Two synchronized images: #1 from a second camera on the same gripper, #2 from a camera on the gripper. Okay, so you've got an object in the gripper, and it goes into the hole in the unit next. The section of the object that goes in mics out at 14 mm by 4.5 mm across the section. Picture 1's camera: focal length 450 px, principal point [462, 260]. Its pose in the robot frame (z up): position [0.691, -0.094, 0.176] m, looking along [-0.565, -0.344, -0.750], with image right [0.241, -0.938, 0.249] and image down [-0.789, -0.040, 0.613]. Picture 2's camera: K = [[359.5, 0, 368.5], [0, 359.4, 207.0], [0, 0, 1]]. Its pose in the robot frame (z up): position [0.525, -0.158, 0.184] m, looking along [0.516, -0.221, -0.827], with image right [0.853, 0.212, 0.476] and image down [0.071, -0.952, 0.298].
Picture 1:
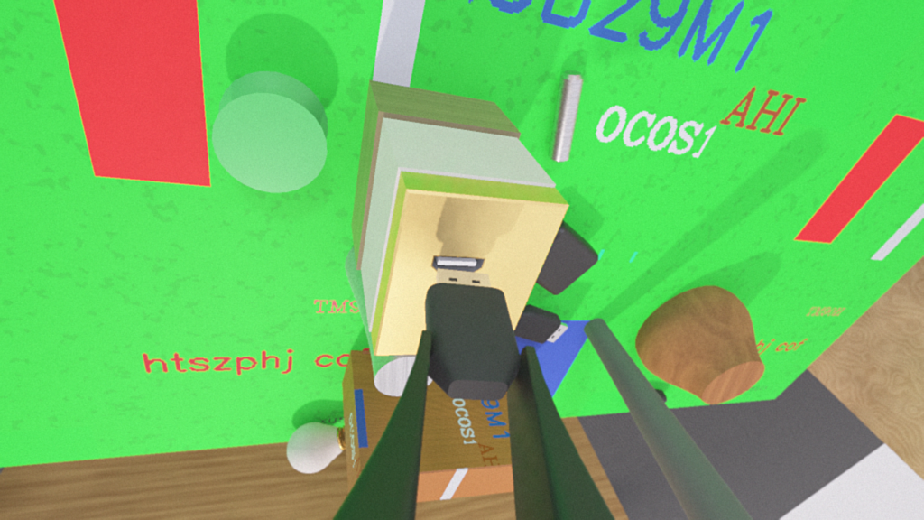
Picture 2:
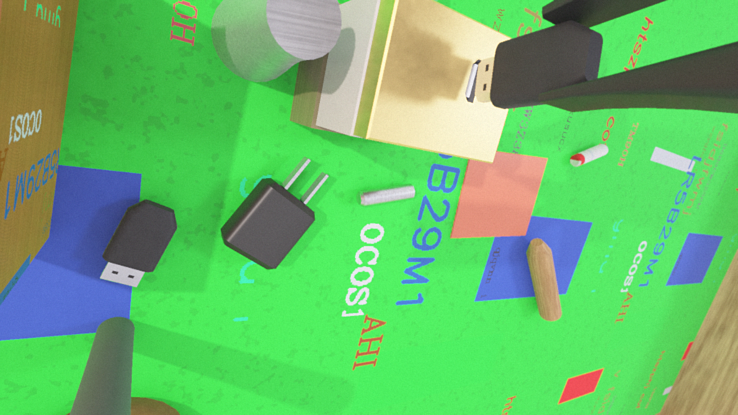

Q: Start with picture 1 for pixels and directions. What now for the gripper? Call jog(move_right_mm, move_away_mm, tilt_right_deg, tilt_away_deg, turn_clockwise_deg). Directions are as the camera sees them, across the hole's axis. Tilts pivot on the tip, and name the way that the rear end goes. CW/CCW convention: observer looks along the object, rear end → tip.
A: jog(0.2, -0.8, 8, 5, 3)
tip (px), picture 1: [461, 277]
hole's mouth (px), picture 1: [457, 265]
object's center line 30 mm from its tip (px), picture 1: [473, 362]
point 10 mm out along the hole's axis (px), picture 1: [467, 288]
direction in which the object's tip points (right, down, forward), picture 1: [-0.09, -0.60, 0.80]
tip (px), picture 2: [480, 81]
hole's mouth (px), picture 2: [473, 81]
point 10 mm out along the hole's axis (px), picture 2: [495, 81]
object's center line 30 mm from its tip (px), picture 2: [566, 63]
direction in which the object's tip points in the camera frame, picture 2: [-0.51, -0.14, 0.85]
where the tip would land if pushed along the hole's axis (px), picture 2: [471, 81]
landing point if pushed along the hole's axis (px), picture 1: [457, 267]
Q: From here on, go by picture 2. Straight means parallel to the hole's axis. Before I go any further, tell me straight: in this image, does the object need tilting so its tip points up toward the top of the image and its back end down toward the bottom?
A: Yes
